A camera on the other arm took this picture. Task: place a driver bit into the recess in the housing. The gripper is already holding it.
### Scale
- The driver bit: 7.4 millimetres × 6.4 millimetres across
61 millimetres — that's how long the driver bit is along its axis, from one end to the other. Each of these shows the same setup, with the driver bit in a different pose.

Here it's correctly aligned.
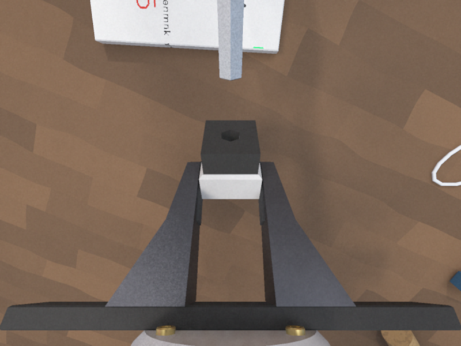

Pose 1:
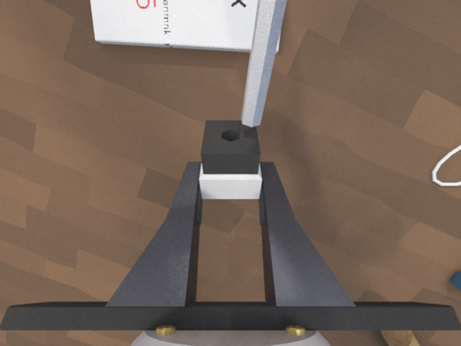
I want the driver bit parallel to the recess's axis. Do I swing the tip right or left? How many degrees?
Right, 5°
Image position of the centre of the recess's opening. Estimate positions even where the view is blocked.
(230, 135)
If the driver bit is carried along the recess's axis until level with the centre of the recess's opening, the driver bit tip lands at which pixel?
(249, 134)
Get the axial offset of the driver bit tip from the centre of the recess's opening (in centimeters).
0.52 cm

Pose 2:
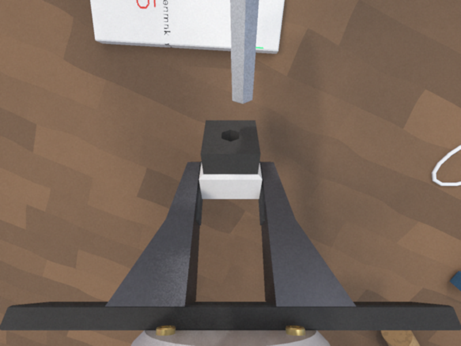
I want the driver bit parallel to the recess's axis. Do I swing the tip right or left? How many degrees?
Left, 1°
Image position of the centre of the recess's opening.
(230, 135)
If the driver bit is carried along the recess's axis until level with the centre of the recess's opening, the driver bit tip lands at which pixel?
(240, 134)
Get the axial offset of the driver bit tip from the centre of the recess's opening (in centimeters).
1.44 cm

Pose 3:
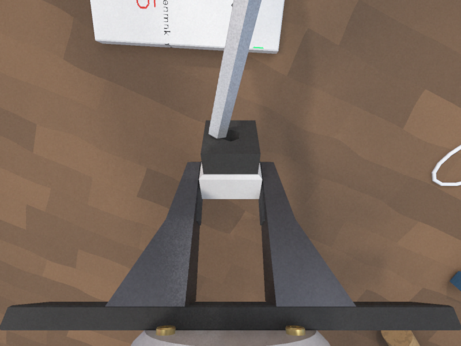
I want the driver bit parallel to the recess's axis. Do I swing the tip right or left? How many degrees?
Right, 13°
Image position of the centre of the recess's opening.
(230, 135)
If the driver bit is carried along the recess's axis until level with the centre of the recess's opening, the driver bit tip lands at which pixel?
(217, 135)
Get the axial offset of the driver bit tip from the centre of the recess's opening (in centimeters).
0.08 cm

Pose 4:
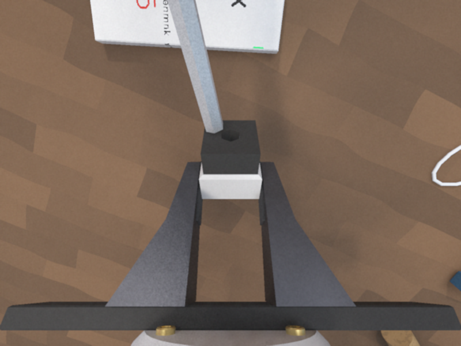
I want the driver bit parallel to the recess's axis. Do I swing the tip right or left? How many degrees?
Left, 10°
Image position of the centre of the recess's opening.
(230, 135)
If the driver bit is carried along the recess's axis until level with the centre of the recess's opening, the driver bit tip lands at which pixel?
(215, 130)
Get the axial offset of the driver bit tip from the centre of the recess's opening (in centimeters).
0.06 cm
